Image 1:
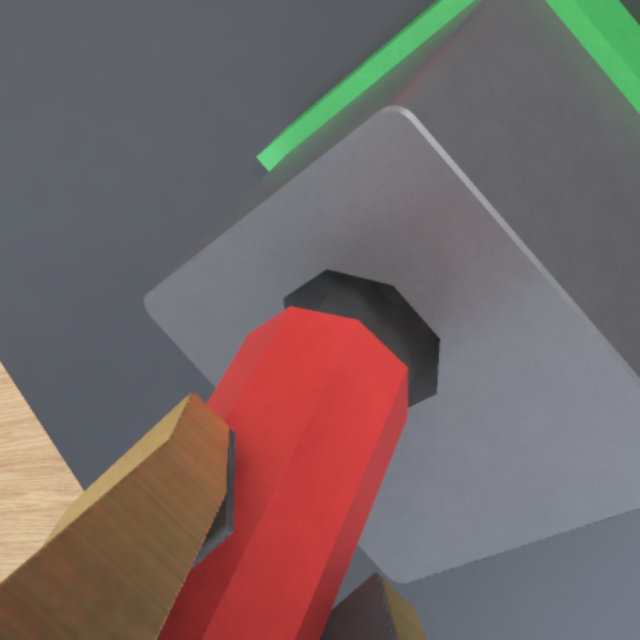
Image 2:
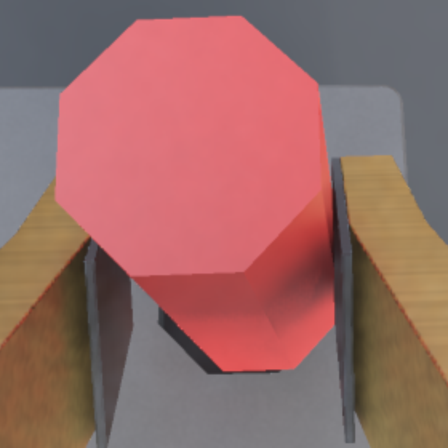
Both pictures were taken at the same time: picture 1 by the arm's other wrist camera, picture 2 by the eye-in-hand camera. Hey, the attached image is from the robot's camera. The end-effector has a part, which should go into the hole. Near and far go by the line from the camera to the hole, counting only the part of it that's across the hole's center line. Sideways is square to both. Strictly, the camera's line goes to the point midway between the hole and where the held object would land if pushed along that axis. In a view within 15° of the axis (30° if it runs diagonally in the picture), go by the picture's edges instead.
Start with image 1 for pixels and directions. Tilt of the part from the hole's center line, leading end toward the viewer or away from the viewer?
toward

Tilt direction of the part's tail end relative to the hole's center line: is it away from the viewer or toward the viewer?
away

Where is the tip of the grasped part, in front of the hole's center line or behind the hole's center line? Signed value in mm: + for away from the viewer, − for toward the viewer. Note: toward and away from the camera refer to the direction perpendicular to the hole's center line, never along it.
-2

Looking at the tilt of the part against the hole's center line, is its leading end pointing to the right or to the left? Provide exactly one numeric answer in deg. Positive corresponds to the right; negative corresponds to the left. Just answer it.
-6

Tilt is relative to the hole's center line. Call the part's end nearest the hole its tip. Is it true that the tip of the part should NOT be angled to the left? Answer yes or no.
yes

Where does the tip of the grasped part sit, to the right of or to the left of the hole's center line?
left

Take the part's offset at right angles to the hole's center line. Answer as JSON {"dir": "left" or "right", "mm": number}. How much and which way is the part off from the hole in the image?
{"dir": "left", "mm": 1}
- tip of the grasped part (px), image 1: (327, 375)
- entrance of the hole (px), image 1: (359, 345)
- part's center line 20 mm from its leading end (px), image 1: (277, 477)
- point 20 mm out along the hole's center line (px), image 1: (303, 426)
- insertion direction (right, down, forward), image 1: [0.47, -0.51, 0.72]
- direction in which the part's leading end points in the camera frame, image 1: [0.39, -0.59, 0.71]
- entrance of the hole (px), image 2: (242, 286)
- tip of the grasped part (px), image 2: (257, 284)
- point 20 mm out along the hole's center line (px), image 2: (246, 261)
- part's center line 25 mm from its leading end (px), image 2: (241, 250)
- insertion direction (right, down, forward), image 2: [-0.07, 0.39, 0.92]
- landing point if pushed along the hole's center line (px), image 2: (255, 296)
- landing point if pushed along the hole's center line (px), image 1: (357, 332)
